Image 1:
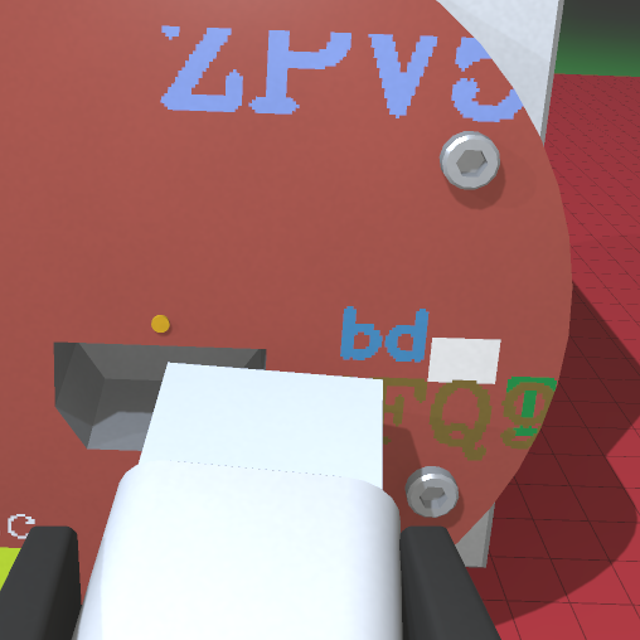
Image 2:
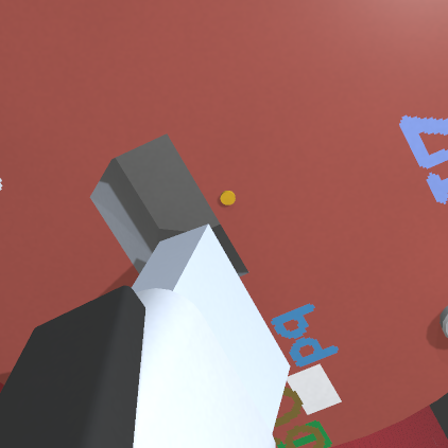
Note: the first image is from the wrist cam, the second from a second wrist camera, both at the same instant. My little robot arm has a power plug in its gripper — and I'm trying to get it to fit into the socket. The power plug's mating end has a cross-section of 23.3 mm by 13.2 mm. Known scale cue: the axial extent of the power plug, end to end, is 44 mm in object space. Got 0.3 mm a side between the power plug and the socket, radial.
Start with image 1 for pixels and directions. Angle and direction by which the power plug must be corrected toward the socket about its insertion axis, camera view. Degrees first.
2° clockwise

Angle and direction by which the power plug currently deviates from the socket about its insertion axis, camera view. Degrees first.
2° counterclockwise

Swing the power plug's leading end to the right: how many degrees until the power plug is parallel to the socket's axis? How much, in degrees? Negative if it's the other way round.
-7

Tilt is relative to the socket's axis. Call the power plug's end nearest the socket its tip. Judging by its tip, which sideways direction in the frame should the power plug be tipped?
Left

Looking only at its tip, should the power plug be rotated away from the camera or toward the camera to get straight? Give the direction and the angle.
Away from the camera, 13°

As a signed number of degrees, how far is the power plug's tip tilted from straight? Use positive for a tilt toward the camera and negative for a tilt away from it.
+13°

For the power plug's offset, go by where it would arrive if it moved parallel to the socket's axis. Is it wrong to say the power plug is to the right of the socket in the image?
No

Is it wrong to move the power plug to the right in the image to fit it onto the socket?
Yes
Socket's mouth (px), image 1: (159, 399)
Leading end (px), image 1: (273, 414)
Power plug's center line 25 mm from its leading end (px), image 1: (245, 617)
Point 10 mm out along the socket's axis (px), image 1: (151, 451)
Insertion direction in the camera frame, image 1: [0.00, -0.29, 0.96]
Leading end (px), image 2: (209, 308)
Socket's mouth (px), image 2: (164, 225)
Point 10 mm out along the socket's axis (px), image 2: (158, 269)
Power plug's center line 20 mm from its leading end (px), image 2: (161, 415)
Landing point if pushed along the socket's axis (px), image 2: (209, 296)
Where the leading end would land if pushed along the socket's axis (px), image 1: (273, 401)
